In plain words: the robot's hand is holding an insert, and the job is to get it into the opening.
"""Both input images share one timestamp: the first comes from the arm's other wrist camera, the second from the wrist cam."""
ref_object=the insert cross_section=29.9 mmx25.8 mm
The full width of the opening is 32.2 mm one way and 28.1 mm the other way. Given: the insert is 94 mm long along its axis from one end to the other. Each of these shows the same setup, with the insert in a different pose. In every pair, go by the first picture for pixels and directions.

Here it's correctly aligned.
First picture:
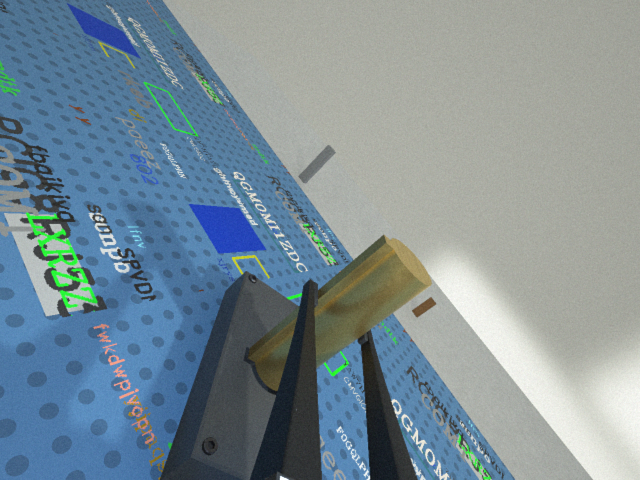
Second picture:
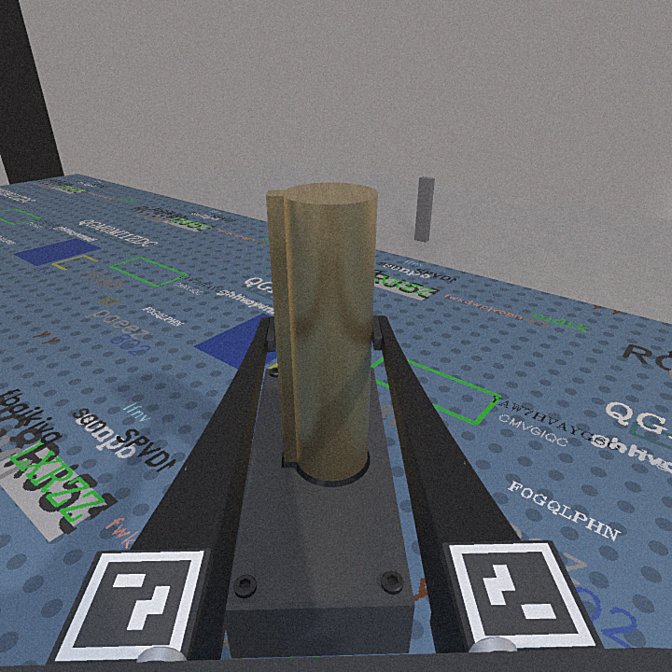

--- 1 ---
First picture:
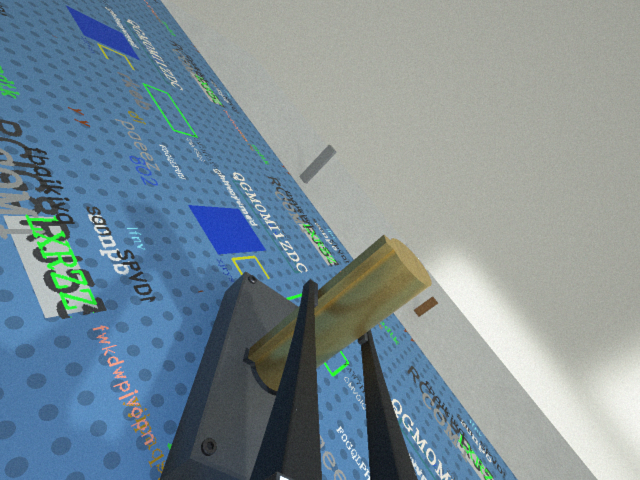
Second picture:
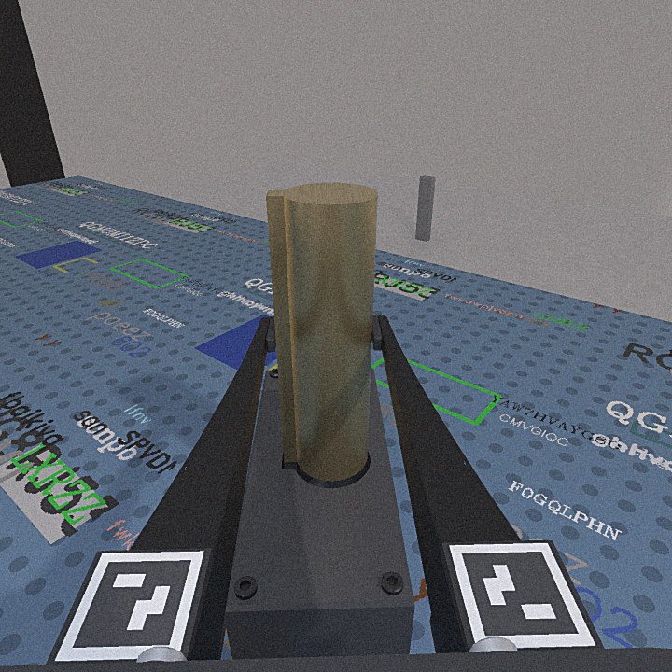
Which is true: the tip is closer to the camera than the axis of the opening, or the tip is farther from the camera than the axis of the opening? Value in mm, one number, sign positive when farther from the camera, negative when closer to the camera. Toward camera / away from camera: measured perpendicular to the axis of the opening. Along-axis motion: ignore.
0.0
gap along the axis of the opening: 2.3 mm

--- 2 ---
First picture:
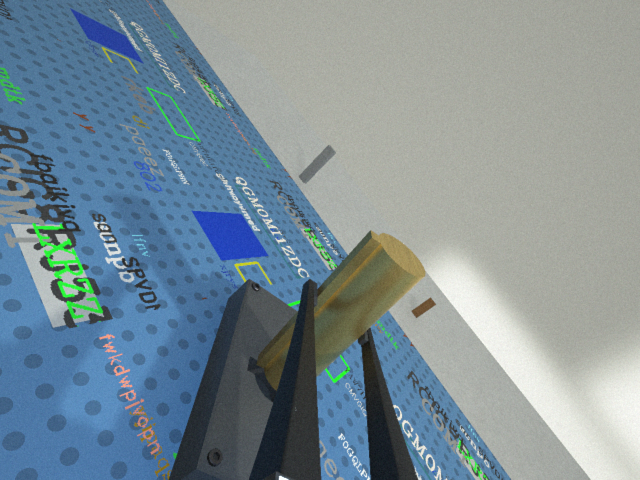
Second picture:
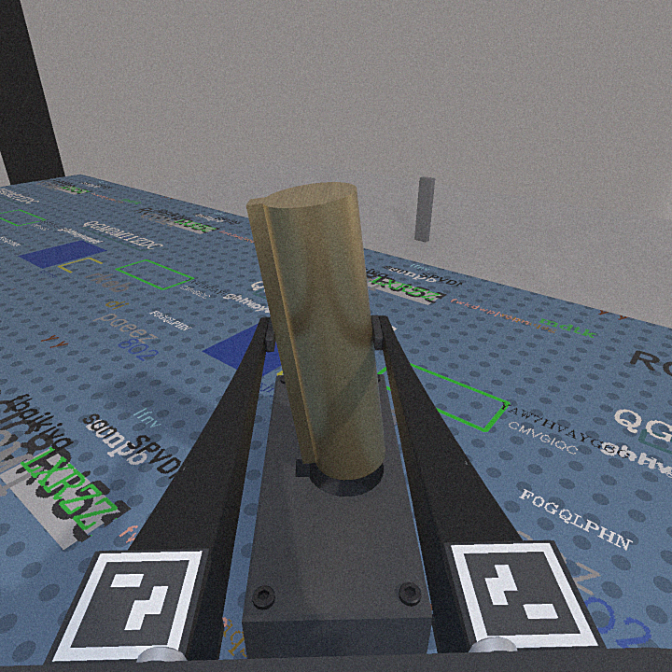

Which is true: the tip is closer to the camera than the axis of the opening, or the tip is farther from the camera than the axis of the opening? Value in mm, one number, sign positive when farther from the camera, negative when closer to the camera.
2.0
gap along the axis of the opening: 5.4 mm

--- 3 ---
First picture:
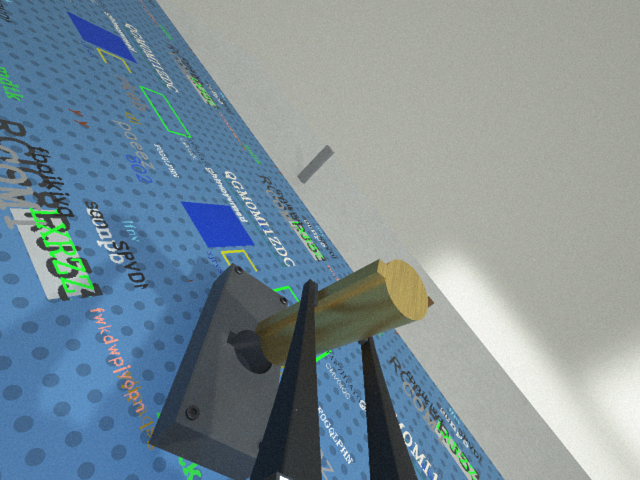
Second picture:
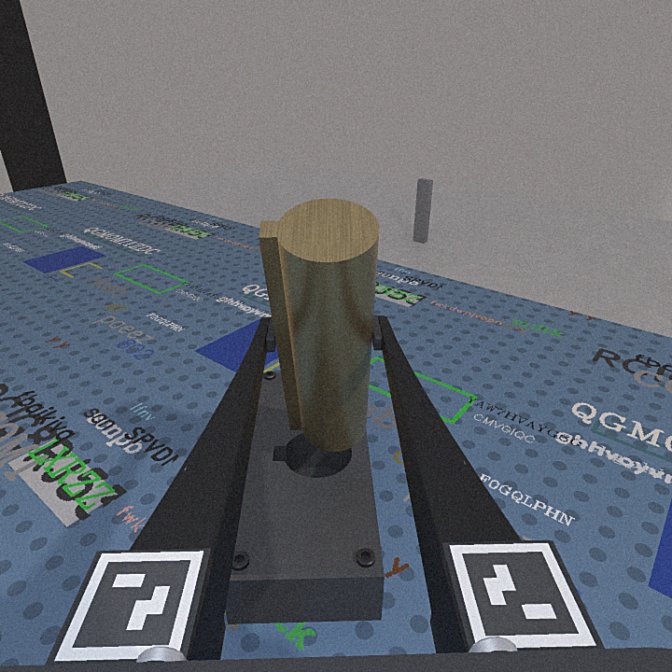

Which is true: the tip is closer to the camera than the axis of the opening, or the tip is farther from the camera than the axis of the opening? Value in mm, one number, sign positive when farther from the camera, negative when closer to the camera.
3.2
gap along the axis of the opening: 15.9 mm

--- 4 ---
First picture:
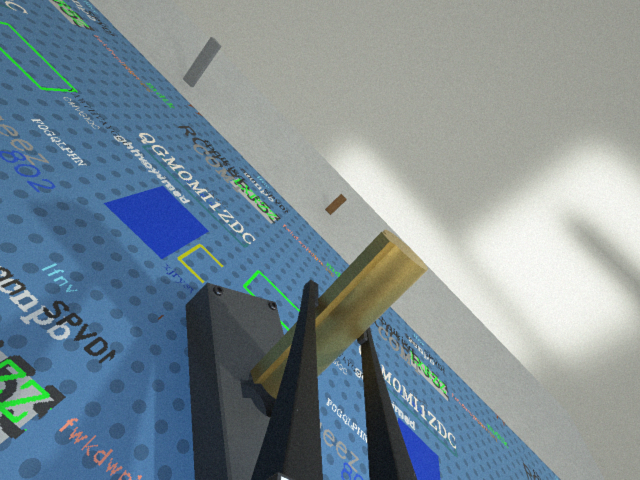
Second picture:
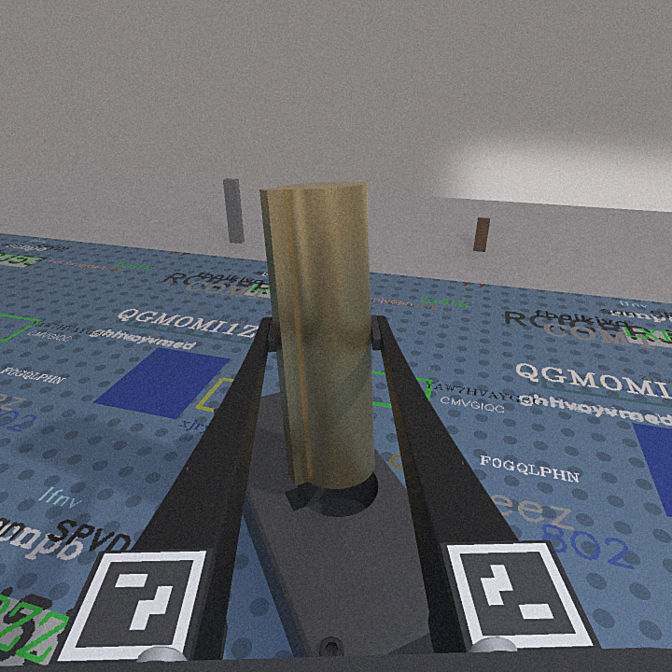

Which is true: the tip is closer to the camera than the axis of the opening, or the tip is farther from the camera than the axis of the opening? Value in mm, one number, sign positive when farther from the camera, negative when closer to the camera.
2.8
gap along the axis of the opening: 5.7 mm

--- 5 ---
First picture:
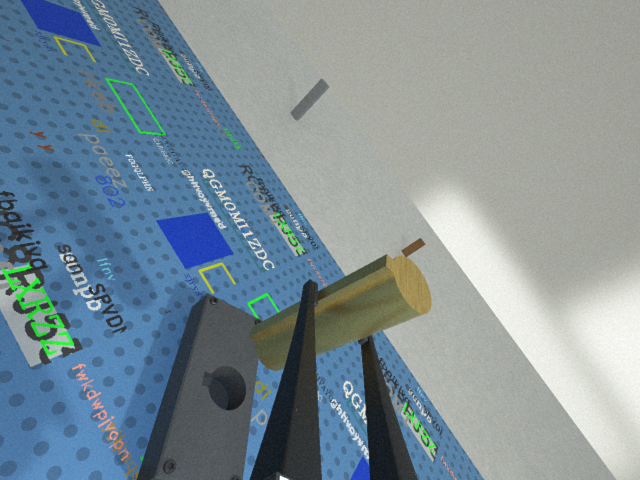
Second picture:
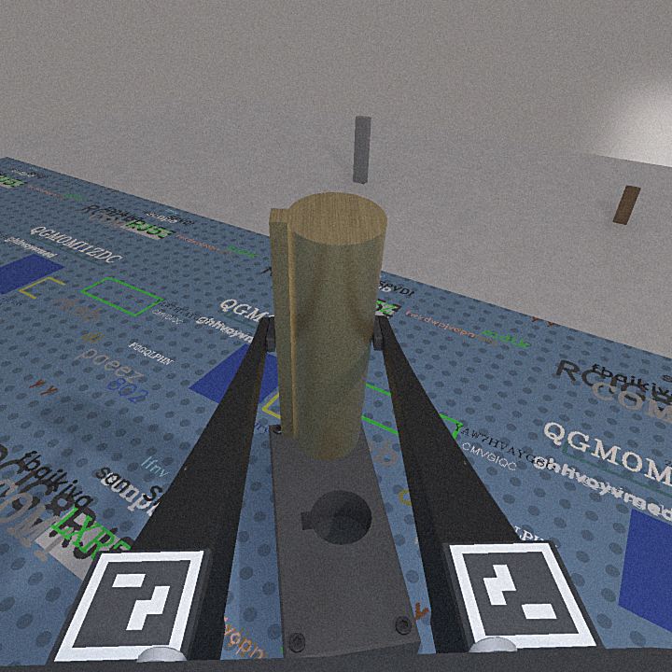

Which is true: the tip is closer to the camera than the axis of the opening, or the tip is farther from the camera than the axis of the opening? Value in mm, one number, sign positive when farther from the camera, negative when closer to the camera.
-4.9
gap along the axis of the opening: 56.9 mm
